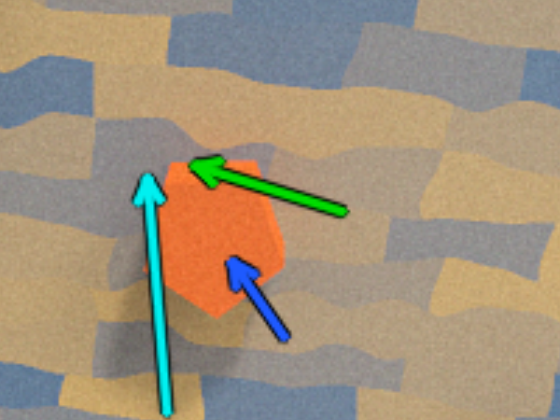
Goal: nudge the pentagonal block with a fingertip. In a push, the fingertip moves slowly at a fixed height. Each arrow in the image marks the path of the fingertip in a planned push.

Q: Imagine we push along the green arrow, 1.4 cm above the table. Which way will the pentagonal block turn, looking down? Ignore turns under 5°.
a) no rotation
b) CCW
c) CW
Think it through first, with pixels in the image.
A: The push goes from [342, 211] to [195, 165].
In the image, it goes mostly left.
The center of mass is at [214, 233]. Projected to the push's height, it's at [214, 238].
The push's line passes above the center of mass.
Pushing left, above the center of mass, turns it counterclockwise.
Answer: b
